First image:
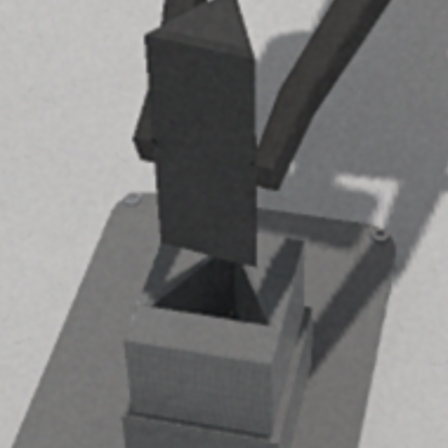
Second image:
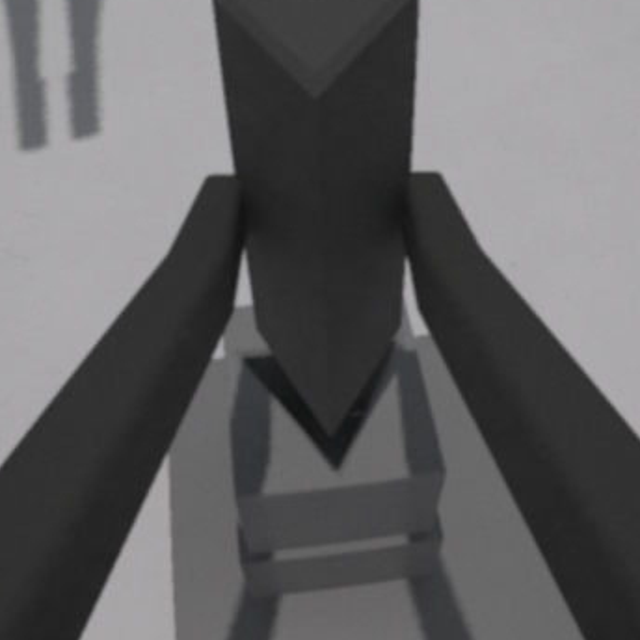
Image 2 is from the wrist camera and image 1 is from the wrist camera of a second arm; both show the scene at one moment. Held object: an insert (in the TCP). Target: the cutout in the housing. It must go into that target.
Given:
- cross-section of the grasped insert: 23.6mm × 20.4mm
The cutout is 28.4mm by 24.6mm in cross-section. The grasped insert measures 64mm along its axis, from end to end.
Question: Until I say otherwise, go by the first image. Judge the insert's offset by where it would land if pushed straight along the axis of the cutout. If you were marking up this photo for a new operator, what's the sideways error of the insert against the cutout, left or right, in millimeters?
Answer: Right, 0.9 mm
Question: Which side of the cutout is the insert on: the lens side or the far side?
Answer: the far side
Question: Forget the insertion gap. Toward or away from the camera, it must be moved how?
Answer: Toward the camera
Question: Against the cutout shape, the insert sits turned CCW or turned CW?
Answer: CW
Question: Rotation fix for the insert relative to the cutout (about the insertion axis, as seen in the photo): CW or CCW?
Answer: CCW
